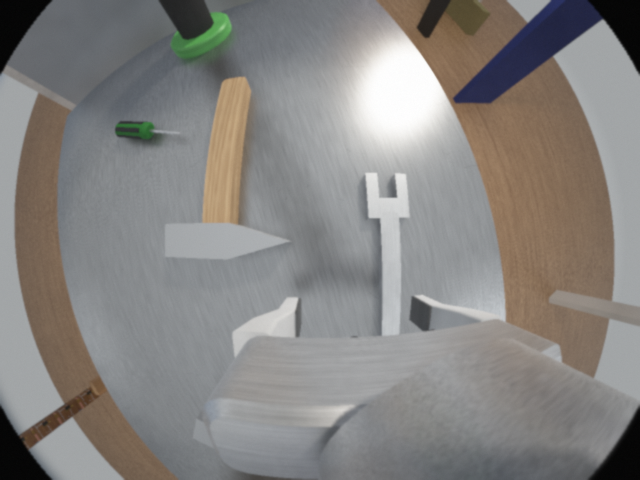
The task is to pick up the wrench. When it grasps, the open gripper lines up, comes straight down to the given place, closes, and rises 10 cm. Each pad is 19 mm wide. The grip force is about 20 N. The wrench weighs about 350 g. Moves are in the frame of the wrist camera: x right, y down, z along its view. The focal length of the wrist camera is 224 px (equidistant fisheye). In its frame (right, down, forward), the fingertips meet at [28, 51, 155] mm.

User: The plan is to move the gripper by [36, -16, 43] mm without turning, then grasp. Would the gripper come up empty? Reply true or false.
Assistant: false

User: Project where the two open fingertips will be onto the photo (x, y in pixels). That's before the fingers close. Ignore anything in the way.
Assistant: [345, 278] and [427, 276]

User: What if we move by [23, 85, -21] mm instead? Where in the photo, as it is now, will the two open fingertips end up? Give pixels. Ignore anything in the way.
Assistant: [332, 418] and [429, 404]

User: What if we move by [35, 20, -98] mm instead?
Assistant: [380, 436] and [529, 384]

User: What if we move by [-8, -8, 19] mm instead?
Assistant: [293, 293] and [393, 292]

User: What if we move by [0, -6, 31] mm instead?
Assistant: [304, 292] and [397, 291]
